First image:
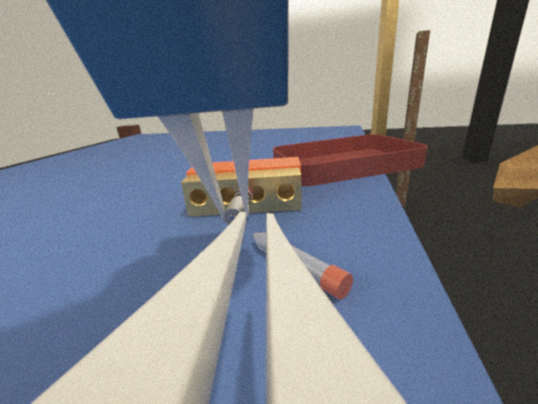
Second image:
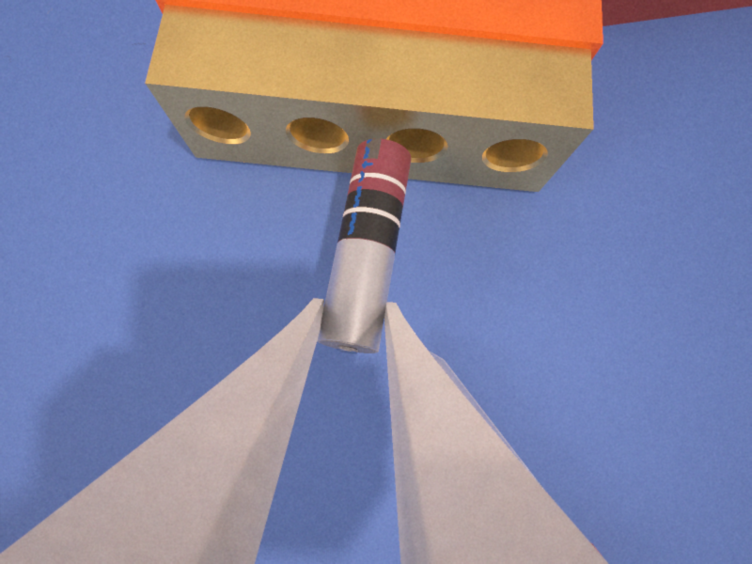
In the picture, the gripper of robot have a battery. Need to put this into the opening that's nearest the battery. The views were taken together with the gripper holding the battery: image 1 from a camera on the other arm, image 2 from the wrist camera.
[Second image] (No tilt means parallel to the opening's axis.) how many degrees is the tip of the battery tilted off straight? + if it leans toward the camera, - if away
-1.7°
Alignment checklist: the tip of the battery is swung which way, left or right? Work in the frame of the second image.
right
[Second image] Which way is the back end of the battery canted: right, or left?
It's canted left.
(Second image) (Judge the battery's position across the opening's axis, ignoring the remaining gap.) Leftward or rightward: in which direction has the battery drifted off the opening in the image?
Leftward
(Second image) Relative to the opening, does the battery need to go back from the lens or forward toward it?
Back from the lens, 5 mm.
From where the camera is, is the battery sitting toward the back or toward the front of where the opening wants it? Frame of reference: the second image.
front
